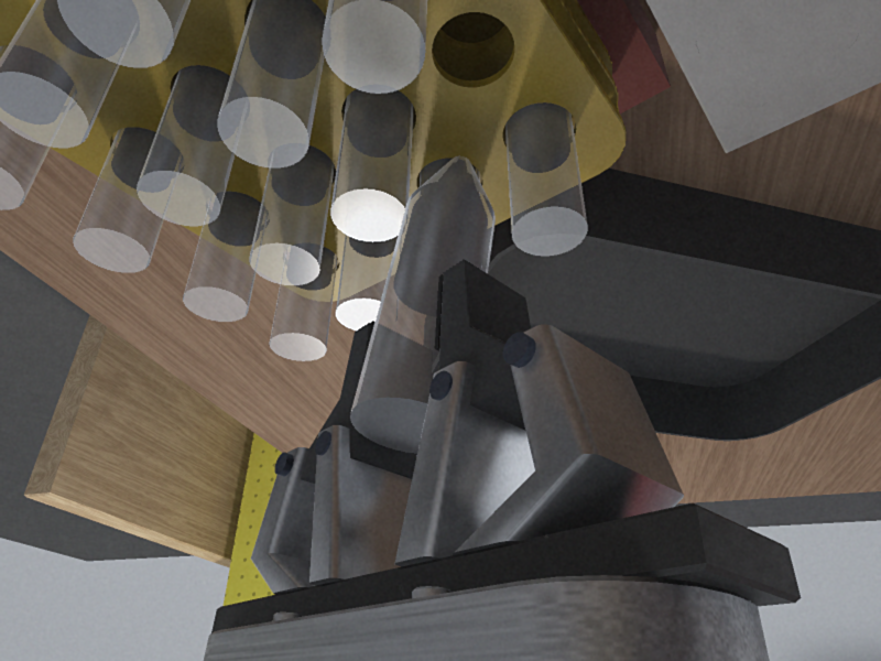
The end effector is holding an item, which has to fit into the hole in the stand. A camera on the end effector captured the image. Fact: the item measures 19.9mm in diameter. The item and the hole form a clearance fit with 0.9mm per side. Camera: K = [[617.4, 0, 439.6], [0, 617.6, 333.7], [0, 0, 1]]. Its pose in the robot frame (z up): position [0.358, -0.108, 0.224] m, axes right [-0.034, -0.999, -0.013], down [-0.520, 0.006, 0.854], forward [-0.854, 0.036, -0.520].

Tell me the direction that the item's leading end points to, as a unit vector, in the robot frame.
[-0.08, -0.13, -0.99]
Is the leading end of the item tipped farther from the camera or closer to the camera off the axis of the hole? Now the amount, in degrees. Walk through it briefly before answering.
Leading end at (460, 164)
50 mm back along its center line: (426, 333)
If it were straight, that would be at (461, 347)
The difference has a component of 11.5 px closer to the camera
At about 2.66 px/mm, that's 11.5 / 2.66 = 4.3 mm
Its rear end leans asin(4.3 / 50) = 5° that way, so its leading end points farther from the camera
So: Farther, 5°
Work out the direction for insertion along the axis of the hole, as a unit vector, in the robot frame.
[0.00, 0.00, -1.00]
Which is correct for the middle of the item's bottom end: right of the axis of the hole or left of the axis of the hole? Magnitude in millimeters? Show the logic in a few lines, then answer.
Leading end at (460, 164), hole at (473, 51)
Gap along the axis ≈ 37.0 mm
Pushed straight in, it lands at (460, 66)
Its miss has a component of 13.3 px left
Scale that way ≈ 3.78 px/mm
Offset = 13.3 / 3.78 = 3.5 mm
So: Left, 3.5 mm
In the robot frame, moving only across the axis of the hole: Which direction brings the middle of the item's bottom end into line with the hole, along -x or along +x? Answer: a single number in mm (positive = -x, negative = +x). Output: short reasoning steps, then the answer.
Move right ≈ 3.5 mm, along [0.02, -1.00, 0.00]
Move farther from the camera ≈ -4.1 mm, along [-1.00, -0.02, 0.00]
x: 3.5 × 0.02 + -4.1 × -1.0 = 4.2 mm
So: -4.2
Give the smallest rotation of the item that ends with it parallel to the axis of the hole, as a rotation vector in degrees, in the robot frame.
[8, -5, 0]
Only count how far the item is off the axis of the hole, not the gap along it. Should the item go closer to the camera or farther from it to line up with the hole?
Closer
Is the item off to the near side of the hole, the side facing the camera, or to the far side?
far
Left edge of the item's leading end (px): (450, 164)
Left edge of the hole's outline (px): (431, 53)
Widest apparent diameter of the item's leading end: 21 px
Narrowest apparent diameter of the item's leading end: 17 px
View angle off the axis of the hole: 34°
